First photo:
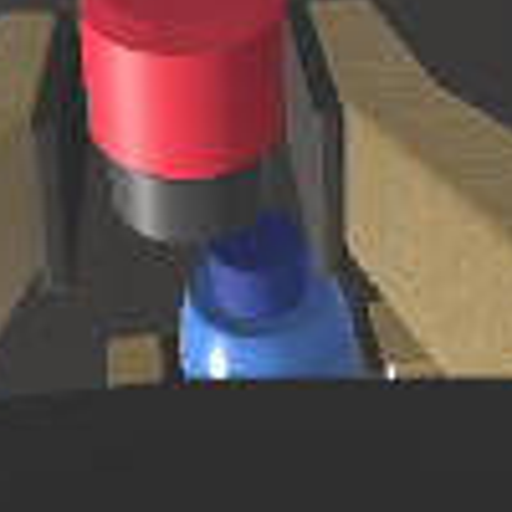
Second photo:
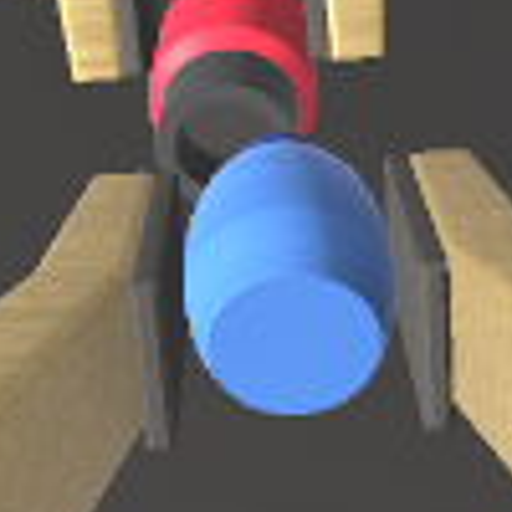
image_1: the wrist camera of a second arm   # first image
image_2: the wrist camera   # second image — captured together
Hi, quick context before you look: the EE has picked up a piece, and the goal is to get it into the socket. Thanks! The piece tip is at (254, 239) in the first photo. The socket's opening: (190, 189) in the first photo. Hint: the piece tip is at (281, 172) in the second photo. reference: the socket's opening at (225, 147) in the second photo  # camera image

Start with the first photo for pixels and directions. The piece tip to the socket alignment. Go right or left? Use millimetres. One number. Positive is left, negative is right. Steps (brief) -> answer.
Tip at (254, 239), socket at (190, 189)
Gap along the axis ≈ 6.3 mm
Pushed straight in, it lands at (253, 190)
Its miss has a component of 63.1 px right
Scale that way ≈ 10.81 px/mm
Offset = 63.1 / 10.81 = 5.8 mm
Final answer: 5.8
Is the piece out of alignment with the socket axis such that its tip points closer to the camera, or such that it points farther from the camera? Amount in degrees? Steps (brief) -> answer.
Tip at (254, 239)
10 mm back along its center line: (263, 312)
If it were straight, that would be at (255, 311)
The difference has a component of 1.8 px closer to the camera
At about 7.24 px/mm, that's 1.8 / 7.24 = 0.2 mm
Its back end leans asin(0.2 / 10) = 1° that way, so its tip points farther from the camera
Final answer: Farther, 1°
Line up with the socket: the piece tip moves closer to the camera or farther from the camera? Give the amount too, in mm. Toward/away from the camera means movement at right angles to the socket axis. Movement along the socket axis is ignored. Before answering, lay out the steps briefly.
The first photo: tip at (254, 239), socket at (190, 189)
The second photo: tip at (281, 172), socket at (225, 147)
Let g be the gap along the axis, d the offset away from the first photo's camera, and s the offset to the right in the first photo
s ≈ 5.8 mm
In the first photo it looks 5.1 mm out along the axis: 0.74 g - 0.67 d + 0.02 s = 5.1
In the second photo it looks 1.7 mm out along the axis: 0.52 g + 0.82 d - 0.23 s = 1.7
Solving: g = 6.4 mm, d = -0.4 mm
Final answer: Farther, 0.4 mm
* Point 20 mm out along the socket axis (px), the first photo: (198, 335)
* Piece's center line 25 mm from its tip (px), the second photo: (293, 328)
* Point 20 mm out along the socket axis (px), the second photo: (210, 266)
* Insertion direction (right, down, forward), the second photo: [0.02, -0.46, 0.89]
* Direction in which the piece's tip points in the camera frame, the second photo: [-0.05, -0.43, 0.90]
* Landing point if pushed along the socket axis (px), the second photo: (283, 138)
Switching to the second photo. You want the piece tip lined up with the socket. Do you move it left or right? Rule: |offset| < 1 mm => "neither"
Left
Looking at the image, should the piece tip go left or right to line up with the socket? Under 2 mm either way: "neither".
Left
